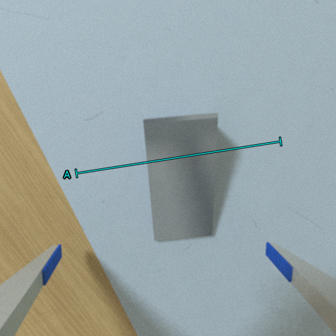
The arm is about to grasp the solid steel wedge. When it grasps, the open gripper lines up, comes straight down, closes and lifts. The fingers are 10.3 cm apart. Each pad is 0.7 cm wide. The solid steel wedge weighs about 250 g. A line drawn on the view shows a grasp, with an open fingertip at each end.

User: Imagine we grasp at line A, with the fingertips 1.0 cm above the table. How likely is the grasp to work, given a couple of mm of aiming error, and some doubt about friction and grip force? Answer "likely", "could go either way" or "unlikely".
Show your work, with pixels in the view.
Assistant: Open fingertips: [76, 173] and [280, 141]
Way in: clear.
The fingers overlap it by 1.1 cm from their tips.
Width at the pads: 3.1 cm
Once gripped, the pads press on it head-on.
Weight: about 250 g
Center of mass: [179, 165], 0.4 cm horizontally from the middle of where it's gripped
The pads can hold that.
Answer: likely
